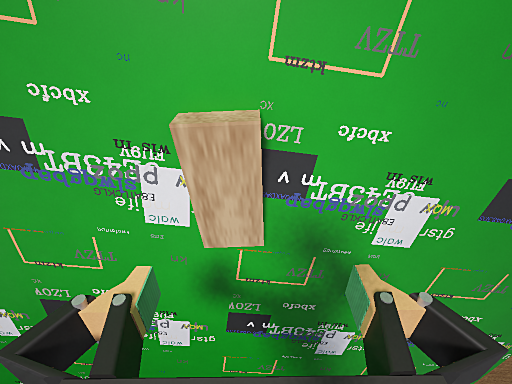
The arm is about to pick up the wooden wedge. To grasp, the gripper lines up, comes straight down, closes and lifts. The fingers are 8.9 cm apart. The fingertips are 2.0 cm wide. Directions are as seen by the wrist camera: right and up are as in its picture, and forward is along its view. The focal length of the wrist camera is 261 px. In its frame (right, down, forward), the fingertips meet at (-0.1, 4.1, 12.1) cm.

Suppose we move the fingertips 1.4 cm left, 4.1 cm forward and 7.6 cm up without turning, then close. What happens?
It's held firmly, and lifts cleanly.
